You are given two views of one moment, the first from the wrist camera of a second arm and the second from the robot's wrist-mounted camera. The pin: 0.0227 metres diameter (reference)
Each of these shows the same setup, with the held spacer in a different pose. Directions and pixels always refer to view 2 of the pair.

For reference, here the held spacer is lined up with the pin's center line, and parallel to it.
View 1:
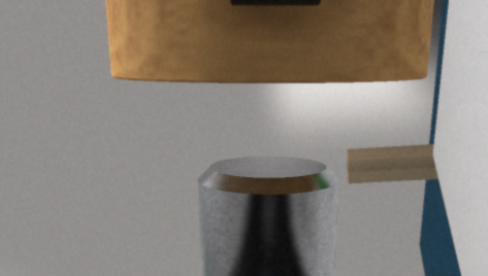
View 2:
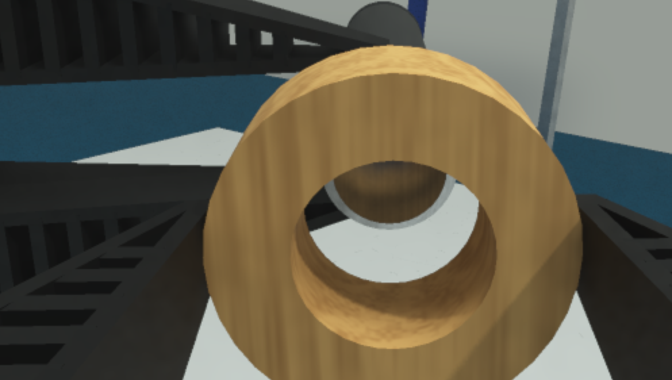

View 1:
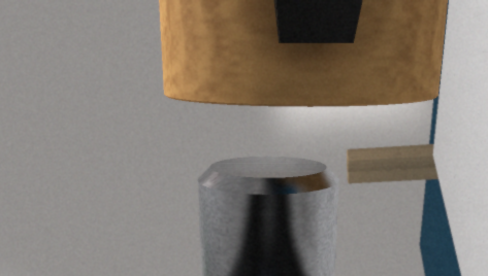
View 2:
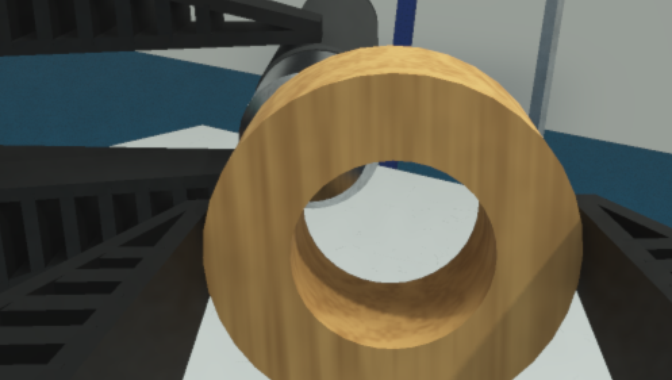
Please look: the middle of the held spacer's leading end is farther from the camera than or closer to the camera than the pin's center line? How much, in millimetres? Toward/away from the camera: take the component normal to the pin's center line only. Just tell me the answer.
4.4 mm farther
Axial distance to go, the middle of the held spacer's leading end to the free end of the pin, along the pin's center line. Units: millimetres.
10.4 mm
